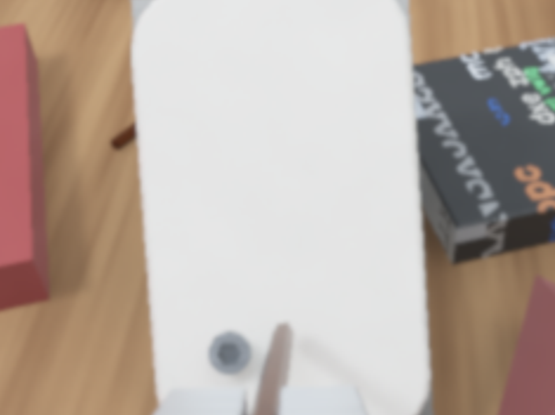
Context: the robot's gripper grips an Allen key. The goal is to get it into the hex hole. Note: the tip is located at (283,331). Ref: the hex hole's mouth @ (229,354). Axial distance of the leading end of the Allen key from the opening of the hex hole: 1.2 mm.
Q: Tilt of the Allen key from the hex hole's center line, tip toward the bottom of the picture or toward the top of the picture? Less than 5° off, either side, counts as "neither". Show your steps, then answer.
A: Tip at (283,331)
30 mm back along its center line: (274,374)
If it were straight, that would be at (273,371)
The difference has a component of 3.6 px toward the bottom of the picture
At about 8.58 px/mm, that's 3.6 / 8.58 = 0.4 mm
Its tail end leans asin(0.4 / 30) = 1° that way, so its tip points toward the top of the picture
Final answer: neither

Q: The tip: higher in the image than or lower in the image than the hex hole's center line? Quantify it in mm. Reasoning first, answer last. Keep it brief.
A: Tip at (283,331), hex hole at (229,354)
Gap along the axis ≈ 1.2 mm
Pushed straight in, it lands at (283,330)
Its miss has a component of 23.5 px toward the top of the picture
Scale that way ≈ 6.45 px/mm
Offset = 23.5 / 6.45 = 3.6 mm
Final answer: higher, 3.6 mm
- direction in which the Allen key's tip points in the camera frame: [-0.01, -0.06, 1.00]
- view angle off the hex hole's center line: 12°
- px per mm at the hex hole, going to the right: 6.5
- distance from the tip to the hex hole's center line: 9.2 mm
